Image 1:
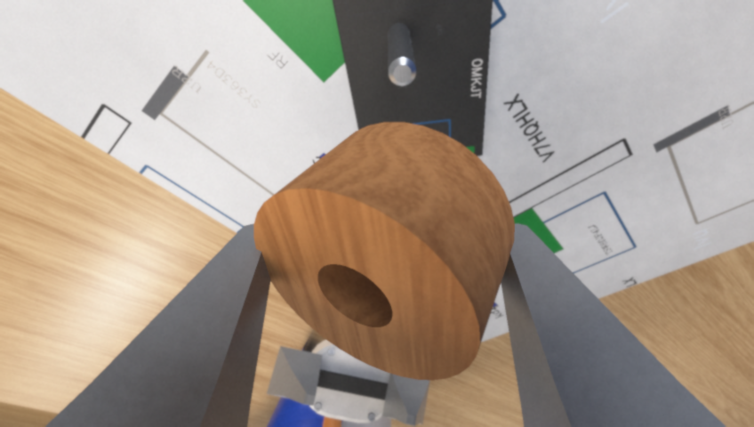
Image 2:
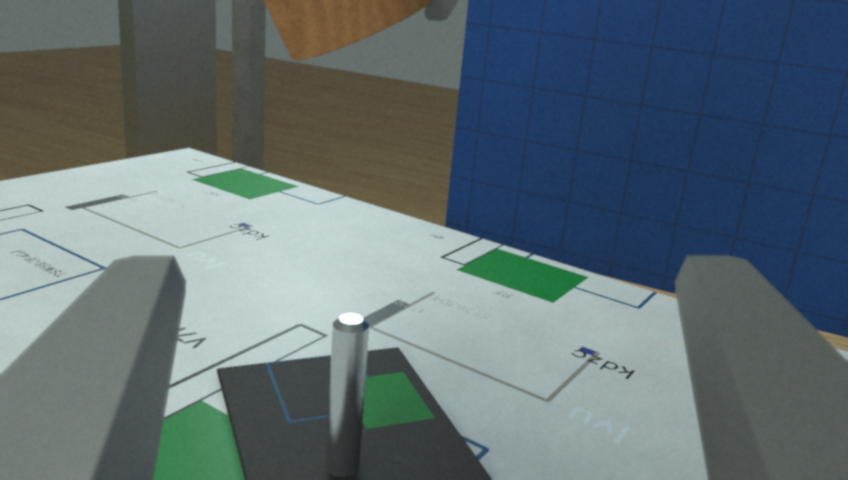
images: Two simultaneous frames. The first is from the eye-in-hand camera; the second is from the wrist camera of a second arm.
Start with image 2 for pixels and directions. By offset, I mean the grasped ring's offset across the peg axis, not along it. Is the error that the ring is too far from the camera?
Yes

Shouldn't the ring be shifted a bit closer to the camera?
Yes

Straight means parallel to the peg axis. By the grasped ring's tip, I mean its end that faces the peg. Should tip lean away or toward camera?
toward

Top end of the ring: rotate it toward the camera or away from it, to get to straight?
Away

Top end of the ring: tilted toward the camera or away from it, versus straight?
Toward

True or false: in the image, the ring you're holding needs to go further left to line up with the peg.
False

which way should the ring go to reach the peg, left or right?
right

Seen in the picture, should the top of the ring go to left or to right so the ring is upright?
right
